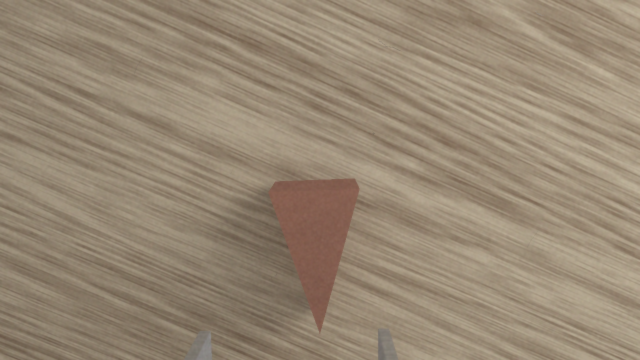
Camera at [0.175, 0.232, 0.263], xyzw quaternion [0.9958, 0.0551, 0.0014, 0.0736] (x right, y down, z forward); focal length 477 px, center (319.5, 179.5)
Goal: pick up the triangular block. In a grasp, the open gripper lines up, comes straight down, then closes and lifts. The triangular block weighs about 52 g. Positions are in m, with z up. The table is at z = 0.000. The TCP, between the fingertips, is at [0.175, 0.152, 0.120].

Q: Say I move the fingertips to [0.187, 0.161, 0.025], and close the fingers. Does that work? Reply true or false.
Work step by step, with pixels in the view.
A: Open fingertips: [280, 250] and [383, 248]
Their height above the table: 0.025 m
Way in: clear.
The fingers overlap it by 0.010 m from their tips.
Width at the pads: 0.030 m
Once gripped, the pads press on it about 15° from head-on.
Weight: about 52 g
Center of mass: [316, 230], 0.008 m horizontally from the middle of where it's gripped
The pads can hold that.
Answer: true

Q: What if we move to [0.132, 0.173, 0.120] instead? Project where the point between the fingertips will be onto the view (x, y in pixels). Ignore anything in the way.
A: [167, 282]

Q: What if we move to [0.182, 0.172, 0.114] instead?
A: [325, 293]

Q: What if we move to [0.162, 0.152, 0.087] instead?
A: [267, 311]

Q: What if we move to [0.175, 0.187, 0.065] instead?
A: [310, 215]

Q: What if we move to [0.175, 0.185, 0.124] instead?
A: [305, 264]

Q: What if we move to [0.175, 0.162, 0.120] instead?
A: [298, 328]

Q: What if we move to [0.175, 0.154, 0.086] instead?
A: [300, 307]
